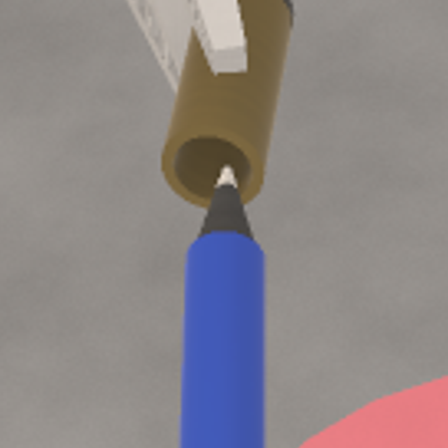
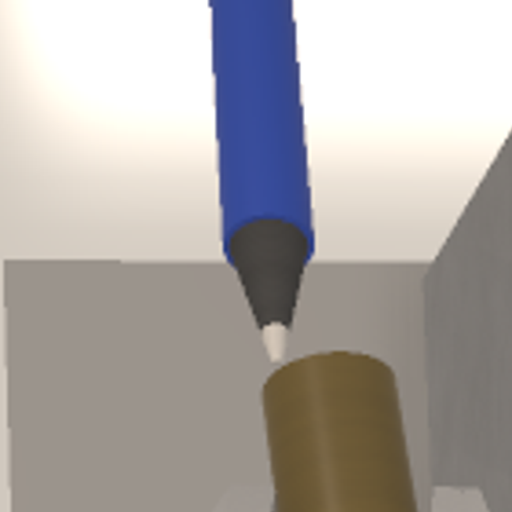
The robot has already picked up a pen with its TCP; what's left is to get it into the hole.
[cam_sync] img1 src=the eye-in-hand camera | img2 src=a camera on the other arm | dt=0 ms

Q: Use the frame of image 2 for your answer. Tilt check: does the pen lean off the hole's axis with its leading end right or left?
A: left
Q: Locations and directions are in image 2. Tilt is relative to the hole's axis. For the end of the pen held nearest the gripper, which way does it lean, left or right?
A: right
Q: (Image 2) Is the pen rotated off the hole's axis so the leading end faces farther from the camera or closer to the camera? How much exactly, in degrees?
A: closer, 7°
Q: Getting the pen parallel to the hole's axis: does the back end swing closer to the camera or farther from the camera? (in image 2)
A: closer
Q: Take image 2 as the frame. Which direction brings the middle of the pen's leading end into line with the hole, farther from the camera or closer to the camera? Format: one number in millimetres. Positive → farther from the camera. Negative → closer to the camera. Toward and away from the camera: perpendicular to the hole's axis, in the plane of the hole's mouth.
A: -2.6
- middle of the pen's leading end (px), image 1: (227, 169)
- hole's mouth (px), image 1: (212, 169)
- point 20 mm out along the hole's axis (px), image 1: (189, 279)
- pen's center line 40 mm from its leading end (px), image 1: (223, 424)
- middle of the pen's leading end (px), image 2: (277, 363)
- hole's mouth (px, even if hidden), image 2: (329, 389)
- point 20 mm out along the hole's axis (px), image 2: (304, 220)
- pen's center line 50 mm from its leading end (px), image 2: (252, 14)
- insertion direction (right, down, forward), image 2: [0.17, 0.89, -0.42]
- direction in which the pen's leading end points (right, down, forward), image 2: [0.13, 0.84, -0.53]
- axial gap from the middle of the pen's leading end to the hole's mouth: 5.4 mm
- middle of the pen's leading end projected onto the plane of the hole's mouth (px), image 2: (283, 410)
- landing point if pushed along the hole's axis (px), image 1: (233, 141)
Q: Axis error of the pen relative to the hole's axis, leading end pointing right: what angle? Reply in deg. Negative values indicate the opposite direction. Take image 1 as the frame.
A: -7
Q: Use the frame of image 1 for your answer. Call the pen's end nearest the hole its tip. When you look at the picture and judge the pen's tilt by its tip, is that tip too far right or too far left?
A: The tip is too far left.
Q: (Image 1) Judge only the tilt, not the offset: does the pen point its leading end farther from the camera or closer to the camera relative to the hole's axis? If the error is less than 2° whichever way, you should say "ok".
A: ok
